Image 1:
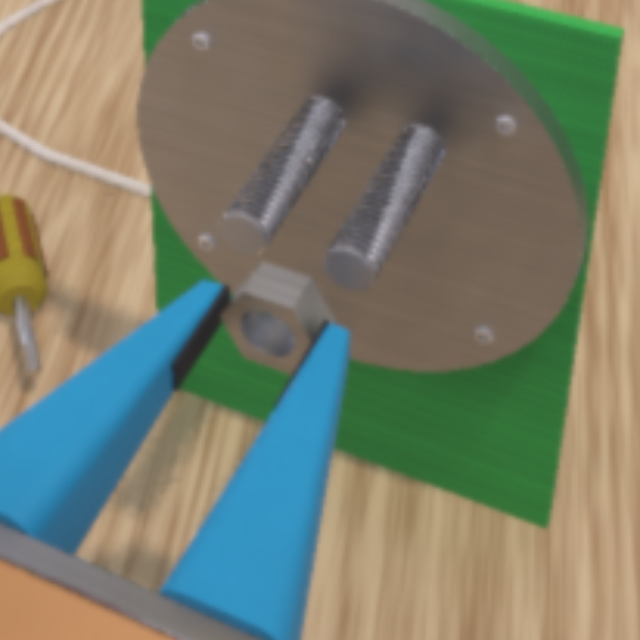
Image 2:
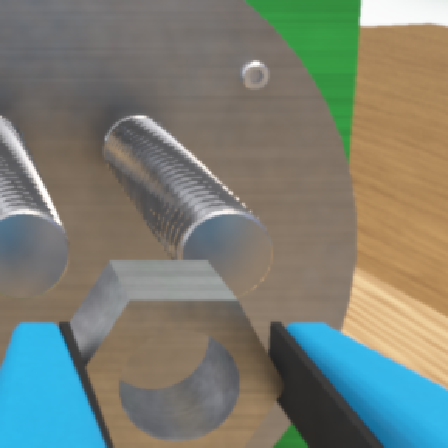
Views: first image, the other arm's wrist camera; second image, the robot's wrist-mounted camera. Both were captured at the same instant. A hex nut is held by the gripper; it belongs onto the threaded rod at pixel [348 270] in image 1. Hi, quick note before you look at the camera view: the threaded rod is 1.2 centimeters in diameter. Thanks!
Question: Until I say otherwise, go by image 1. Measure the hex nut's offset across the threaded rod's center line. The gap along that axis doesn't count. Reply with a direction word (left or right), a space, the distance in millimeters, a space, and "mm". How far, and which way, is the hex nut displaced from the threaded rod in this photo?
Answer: left 7.5 mm

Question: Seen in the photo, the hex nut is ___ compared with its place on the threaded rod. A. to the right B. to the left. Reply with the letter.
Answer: B

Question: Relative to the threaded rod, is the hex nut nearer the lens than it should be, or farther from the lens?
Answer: Farther

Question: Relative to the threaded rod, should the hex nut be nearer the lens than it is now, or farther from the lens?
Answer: Nearer
